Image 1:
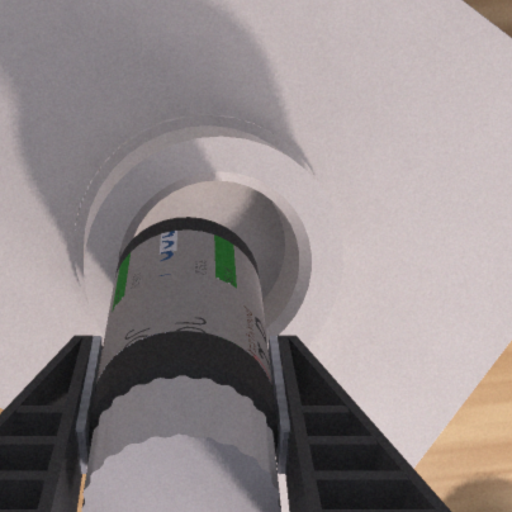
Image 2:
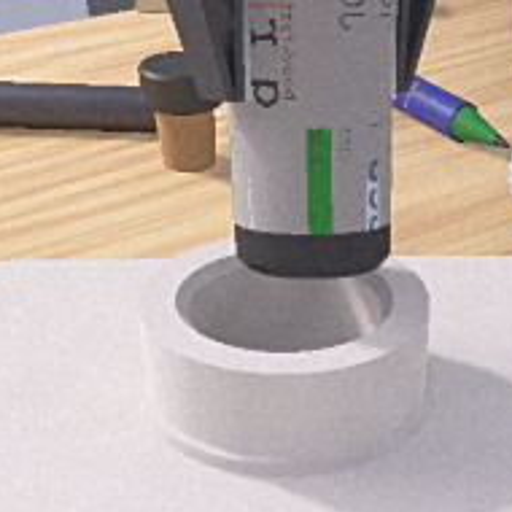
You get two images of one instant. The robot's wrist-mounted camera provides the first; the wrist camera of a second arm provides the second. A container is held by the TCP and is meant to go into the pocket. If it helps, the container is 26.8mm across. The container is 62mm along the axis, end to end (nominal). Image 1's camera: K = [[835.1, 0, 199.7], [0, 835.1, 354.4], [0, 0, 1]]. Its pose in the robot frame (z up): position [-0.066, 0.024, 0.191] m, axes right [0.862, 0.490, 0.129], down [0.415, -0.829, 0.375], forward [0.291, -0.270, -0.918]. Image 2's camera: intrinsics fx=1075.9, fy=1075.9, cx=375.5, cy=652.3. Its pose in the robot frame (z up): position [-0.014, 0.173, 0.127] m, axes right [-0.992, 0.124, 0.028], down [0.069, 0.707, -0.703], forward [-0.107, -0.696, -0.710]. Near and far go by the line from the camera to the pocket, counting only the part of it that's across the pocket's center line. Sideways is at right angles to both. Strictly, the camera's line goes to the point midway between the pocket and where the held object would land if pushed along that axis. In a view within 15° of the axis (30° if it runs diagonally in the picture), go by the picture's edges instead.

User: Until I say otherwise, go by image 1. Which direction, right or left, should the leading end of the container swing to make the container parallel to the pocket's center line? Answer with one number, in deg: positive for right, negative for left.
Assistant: -11
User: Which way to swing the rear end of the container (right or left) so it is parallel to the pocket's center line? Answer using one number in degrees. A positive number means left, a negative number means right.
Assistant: -11
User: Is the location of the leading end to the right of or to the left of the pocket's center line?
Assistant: left
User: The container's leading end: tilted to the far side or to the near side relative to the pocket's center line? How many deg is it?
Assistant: near side, 8°
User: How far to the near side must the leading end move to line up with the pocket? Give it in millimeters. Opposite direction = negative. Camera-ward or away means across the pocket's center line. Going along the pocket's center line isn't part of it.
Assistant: -2.6
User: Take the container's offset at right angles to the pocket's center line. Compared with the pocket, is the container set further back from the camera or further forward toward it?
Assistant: Further forward
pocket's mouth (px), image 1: (216, 270)
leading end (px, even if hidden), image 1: (187, 277)
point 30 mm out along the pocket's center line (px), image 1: (243, 323)
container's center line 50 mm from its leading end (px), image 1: (183, 451)
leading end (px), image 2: (313, 264)
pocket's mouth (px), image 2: (284, 296)
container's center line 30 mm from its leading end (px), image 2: (309, 70)
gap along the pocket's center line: 4.3 mm
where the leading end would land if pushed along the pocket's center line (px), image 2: (313, 288)
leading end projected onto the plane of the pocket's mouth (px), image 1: (185, 271)
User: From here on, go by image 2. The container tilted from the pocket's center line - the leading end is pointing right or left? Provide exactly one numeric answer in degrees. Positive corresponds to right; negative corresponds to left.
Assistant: 0
